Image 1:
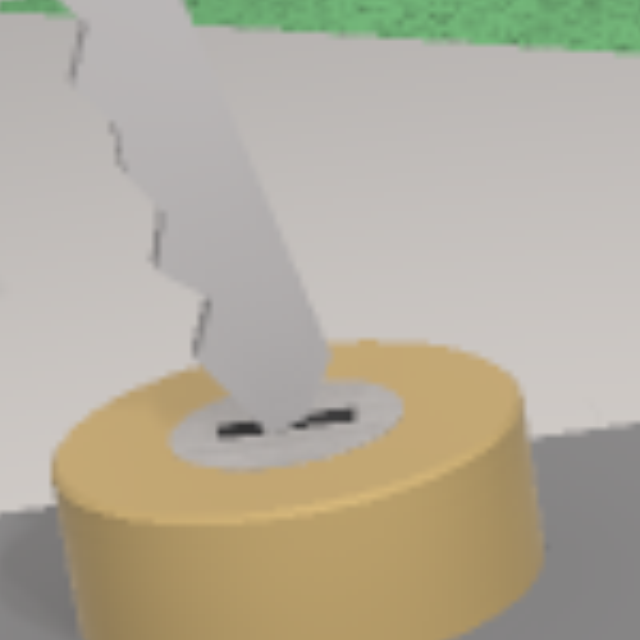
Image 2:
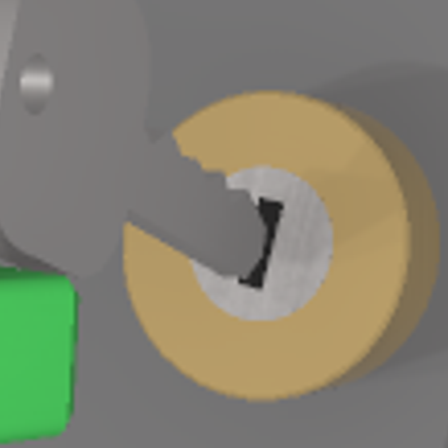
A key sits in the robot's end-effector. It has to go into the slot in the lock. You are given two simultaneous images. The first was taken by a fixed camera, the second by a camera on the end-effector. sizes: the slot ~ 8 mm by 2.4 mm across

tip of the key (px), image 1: (285, 420)
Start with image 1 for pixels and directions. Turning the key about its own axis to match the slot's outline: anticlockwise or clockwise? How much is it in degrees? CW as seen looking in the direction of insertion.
clockwise, 11 deg
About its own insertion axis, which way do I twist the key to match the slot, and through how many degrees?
Clockwise, through 11 degrees.
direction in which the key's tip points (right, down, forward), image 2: [0.20, 0.36, 0.91]
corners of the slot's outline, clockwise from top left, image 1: (219, 426), (354, 407), (355, 421), (218, 440)
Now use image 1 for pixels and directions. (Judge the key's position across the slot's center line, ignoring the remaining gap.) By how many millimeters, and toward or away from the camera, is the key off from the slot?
1 mm toward the camera.
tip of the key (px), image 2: (252, 241)
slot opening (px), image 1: (286, 423)
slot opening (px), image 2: (261, 243)
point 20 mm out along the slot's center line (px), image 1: (232, 98)
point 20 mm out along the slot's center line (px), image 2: (164, 243)
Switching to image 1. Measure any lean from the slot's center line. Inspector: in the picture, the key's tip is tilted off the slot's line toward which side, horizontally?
Right
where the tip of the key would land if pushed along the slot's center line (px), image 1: (286, 427)
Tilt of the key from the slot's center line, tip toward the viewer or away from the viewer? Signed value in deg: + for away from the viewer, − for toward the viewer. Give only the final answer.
0
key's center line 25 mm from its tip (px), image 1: (120, 35)
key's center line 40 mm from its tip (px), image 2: (55, 111)
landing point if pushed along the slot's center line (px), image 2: (254, 241)
